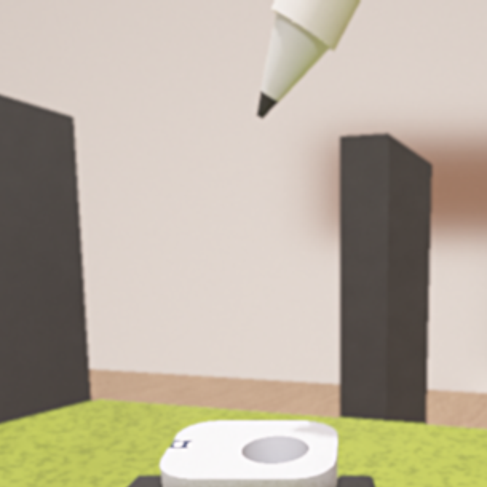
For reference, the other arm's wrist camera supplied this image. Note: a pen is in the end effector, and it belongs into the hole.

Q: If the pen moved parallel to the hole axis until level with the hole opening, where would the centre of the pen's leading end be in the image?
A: (275, 449)

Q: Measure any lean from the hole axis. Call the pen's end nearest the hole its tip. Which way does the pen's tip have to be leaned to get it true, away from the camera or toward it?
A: Toward

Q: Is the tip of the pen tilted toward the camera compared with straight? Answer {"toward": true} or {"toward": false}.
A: {"toward": false}

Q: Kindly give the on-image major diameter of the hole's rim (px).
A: 69

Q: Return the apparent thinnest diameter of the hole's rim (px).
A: 29

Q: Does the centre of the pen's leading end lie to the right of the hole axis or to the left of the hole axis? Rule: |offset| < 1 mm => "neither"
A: neither

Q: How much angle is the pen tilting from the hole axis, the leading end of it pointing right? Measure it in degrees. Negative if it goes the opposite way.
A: -30.6

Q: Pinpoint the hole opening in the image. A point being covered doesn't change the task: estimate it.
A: (275, 449)
